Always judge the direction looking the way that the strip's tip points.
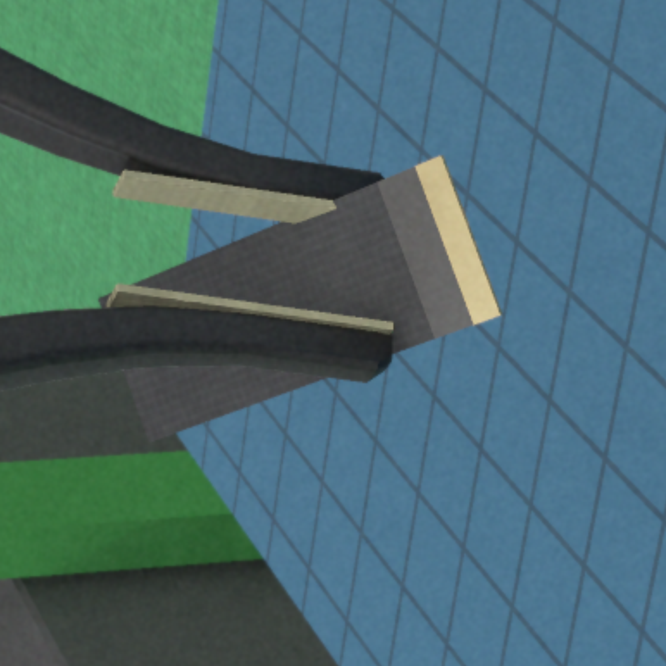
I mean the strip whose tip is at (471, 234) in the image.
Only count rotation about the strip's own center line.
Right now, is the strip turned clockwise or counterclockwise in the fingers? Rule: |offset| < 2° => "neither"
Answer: Clockwise

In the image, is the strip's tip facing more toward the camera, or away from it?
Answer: Toward

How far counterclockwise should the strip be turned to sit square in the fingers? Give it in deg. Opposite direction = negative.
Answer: 30
